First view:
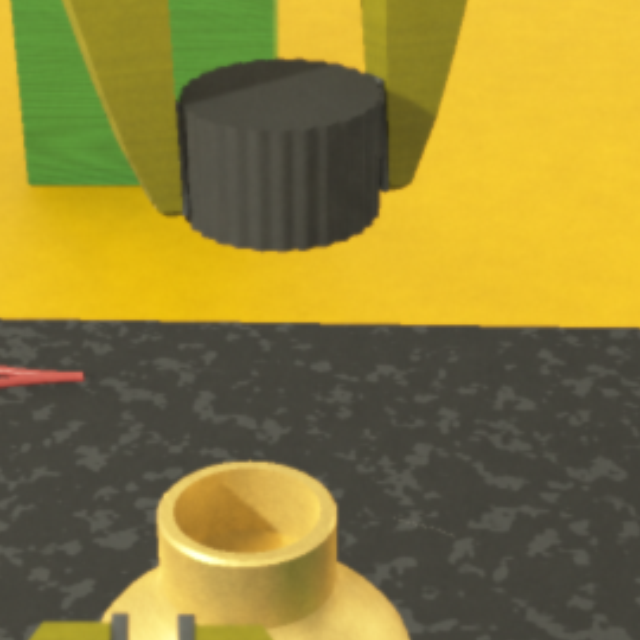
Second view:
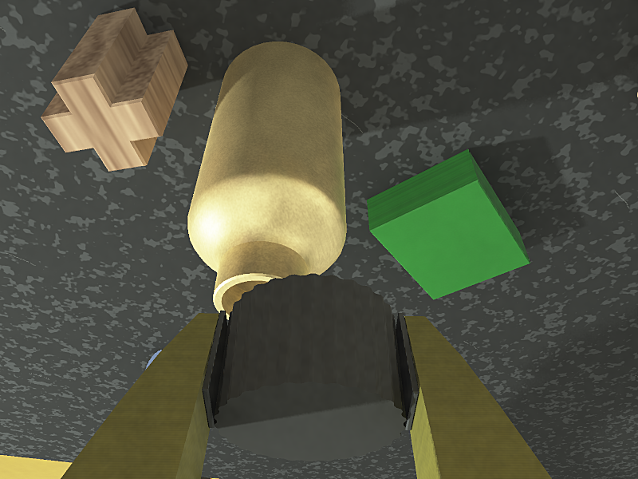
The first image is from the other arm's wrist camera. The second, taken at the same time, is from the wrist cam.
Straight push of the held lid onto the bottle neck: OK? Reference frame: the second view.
Not yet. Move the held lid 13.2 mm to the left and 41.3 mm away from the viewer. Then guide it straight on.
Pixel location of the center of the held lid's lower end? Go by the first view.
[281, 209]
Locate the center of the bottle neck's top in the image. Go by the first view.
[246, 509]
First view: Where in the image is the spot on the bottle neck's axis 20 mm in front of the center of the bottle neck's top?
[243, 404]
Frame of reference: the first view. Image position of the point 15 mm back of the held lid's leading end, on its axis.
[280, 128]
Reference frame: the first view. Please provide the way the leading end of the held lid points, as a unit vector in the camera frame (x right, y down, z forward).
[0.04, 0.86, 0.51]
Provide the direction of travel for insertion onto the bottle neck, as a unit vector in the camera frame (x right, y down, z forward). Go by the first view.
[0.04, 0.86, 0.51]
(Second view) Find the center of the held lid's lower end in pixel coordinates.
[311, 325]
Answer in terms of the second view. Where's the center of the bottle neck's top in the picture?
[260, 304]
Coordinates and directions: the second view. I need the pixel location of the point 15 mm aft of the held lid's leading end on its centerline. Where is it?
[310, 393]
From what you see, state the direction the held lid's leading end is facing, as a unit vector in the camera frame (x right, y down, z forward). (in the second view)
[0.00, -0.73, 0.68]
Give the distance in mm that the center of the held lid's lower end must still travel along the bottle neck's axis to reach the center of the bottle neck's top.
33.8 mm
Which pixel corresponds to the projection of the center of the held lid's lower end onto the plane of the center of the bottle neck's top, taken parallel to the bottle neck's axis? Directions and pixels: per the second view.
[313, 212]
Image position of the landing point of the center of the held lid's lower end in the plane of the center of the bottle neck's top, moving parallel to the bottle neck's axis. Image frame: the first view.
[283, 375]
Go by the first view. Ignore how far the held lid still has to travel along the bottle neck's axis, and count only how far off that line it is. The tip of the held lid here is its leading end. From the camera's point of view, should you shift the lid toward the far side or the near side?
The near side
